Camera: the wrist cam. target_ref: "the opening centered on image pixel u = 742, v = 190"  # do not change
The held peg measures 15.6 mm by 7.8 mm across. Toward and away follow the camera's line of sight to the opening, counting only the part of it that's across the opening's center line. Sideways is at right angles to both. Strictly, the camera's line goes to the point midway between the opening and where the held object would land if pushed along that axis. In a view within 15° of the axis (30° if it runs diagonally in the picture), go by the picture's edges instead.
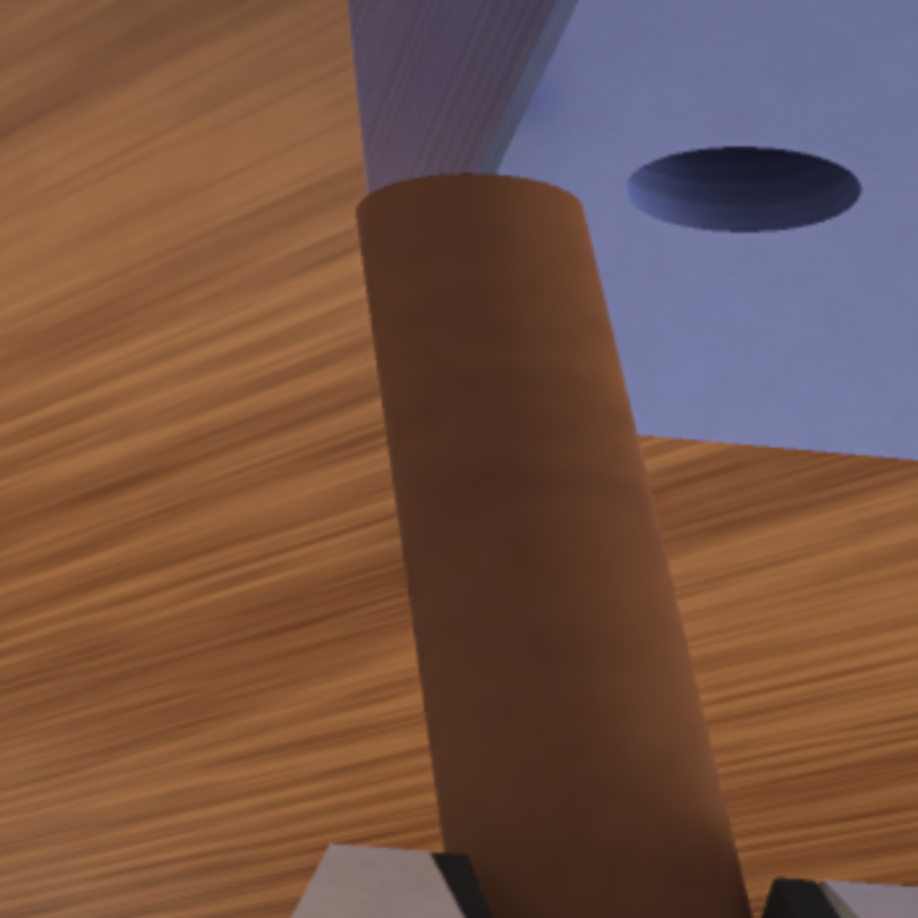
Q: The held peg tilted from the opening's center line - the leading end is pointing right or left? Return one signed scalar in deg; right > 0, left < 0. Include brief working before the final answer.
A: Leading end at (468, 208)
30 mm back along its center line: (539, 587)
If it were straight, that would be at (523, 585)
The difference has a component of 14.6 px right
At about 17.79 px/mm, that's 14.6 / 17.79 = 0.8 mm
Its tail end leans asin(0.8 / 30) = 2° that way, so its leading end points left
=> -2
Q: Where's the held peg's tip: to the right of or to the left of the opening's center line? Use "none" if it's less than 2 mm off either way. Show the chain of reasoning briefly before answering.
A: Leading end at (468, 208), opening at (742, 190)
Gap along the axis ≈ 5.5 mm
Pushed straight in, it lands at (460, 151)
Its miss has a component of 268.1 px left
Scale that way ≈ 15.26 px/mm
Offset = 268.1 / 15.26 = 17.6 mm
=> Left
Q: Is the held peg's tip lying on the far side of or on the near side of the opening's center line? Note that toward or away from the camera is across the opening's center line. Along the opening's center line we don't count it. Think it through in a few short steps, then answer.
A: Leading end at (468, 208), opening at (742, 190)
Gap along the axis ≈ 5.5 mm
Pushed straight in, it lands at (460, 151)
Its miss has a component of 102.8 px to the near side
Scale that way ≈ 9.34 px/mm
Offset = 102.8 / 9.34 = 11.0 mm
=> Near side
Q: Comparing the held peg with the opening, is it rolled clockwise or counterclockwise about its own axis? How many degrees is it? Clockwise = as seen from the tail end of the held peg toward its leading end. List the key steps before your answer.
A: Across its leading end, its midline runs from (358, 204) to (579, 213)
Matched to the opening, that would run from (359, 201) to (577, 215)
So it's rolled about 2° counterclockwise
=> Counterclockwise, 2°
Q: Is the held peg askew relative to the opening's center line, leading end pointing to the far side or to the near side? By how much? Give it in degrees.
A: Near side, 1°
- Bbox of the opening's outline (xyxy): [624, 146, 861, 232]
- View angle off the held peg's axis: 50°
